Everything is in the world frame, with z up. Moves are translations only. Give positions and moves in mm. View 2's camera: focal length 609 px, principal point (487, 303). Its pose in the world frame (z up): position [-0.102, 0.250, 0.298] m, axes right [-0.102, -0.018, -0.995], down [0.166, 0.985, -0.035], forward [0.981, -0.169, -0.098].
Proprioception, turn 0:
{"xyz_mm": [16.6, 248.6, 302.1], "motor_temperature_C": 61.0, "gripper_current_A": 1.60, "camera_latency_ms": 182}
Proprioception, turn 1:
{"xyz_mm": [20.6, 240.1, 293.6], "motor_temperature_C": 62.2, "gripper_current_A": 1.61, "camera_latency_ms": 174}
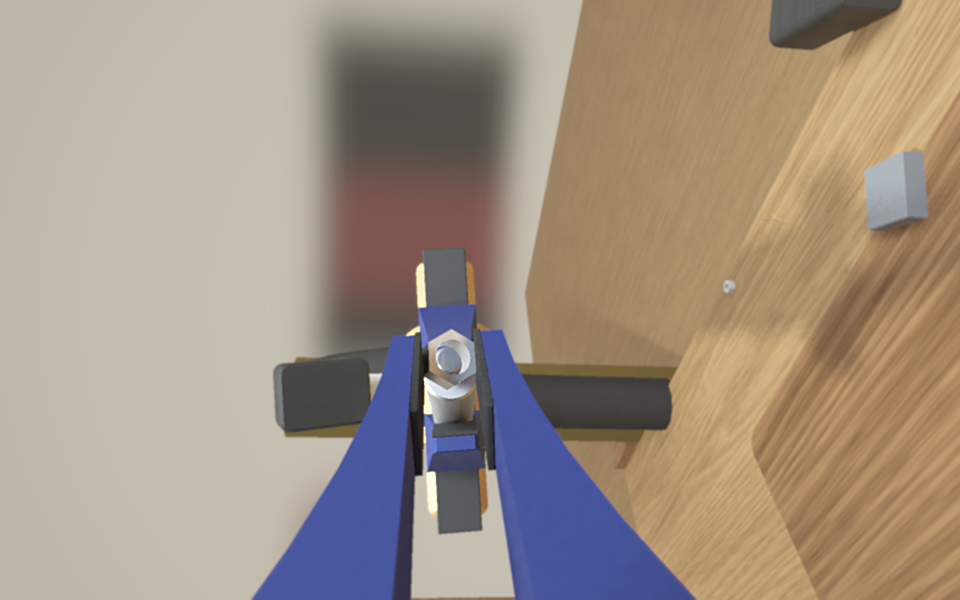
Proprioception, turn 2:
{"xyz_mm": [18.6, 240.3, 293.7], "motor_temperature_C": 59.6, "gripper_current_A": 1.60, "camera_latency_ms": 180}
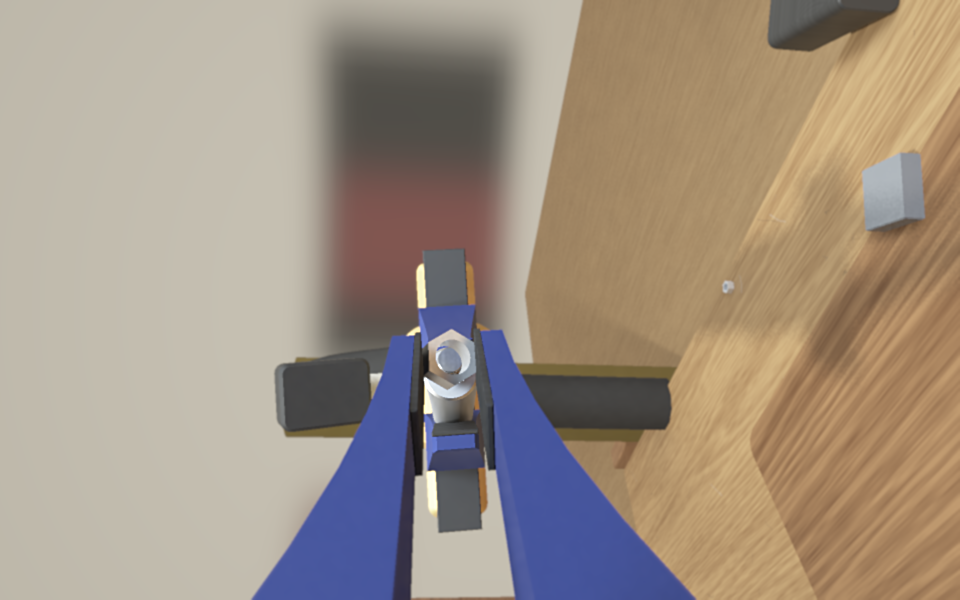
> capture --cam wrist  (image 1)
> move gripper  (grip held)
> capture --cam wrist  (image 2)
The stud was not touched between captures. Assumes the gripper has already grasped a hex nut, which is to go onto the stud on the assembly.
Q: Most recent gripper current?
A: 1.60 A
